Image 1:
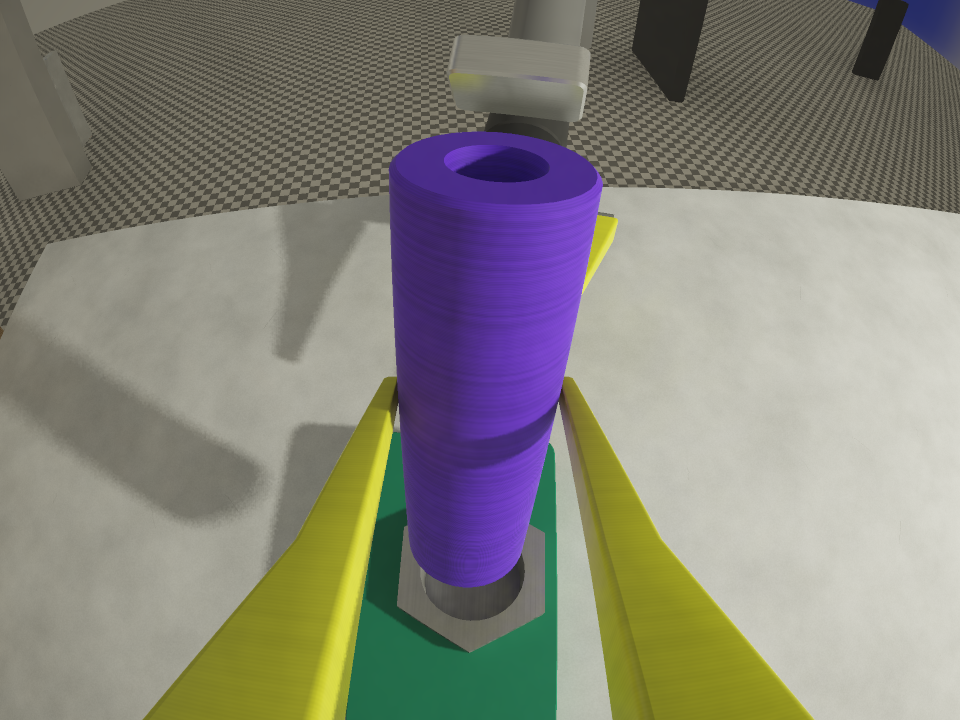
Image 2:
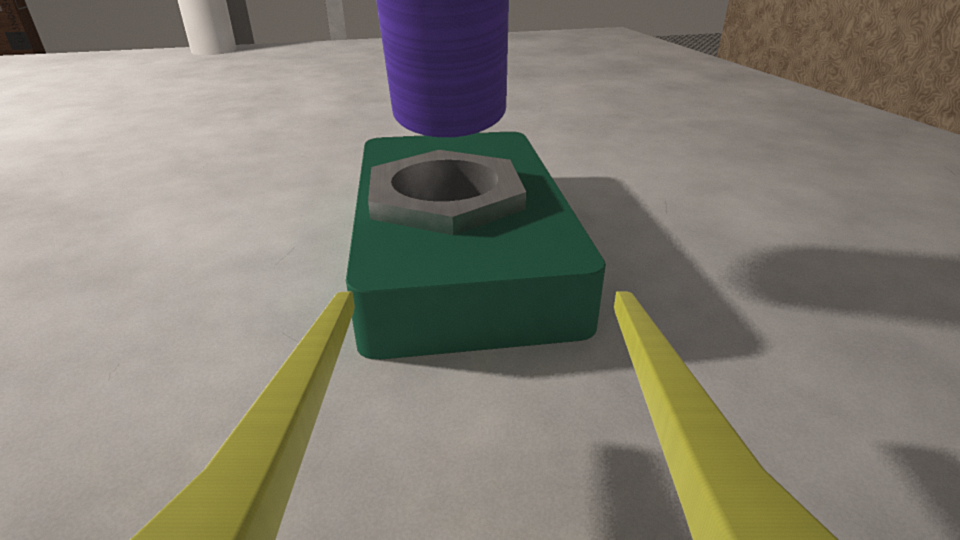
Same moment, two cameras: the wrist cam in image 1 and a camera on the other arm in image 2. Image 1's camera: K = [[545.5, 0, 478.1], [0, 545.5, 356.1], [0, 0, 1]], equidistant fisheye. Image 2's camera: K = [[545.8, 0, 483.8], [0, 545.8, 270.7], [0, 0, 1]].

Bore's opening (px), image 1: (472, 569)
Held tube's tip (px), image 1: (466, 536)
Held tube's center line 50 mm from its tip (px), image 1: (474, 442)
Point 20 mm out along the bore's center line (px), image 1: (472, 557)
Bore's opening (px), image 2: (444, 178)
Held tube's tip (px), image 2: (449, 105)
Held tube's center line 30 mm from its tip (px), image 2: (444, 15)
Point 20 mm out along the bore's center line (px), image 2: (442, 126)
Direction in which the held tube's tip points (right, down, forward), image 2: [0.01, 0.69, 0.73]
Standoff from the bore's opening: 28.7 mm
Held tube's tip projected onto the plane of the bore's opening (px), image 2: (452, 184)
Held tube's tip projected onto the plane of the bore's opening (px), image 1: (467, 556)
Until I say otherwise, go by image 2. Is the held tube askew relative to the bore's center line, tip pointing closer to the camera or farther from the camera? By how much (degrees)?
Farther, 14°
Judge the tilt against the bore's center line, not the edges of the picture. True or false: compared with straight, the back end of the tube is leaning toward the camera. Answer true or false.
true
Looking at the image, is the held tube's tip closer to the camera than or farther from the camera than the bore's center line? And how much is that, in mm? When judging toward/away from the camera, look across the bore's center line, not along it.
Closer, 5.3 mm
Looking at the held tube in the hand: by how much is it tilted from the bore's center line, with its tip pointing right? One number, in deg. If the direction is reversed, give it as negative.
1
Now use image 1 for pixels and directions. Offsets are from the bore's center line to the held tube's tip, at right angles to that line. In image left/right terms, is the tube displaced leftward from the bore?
Yes
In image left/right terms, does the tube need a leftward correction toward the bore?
No
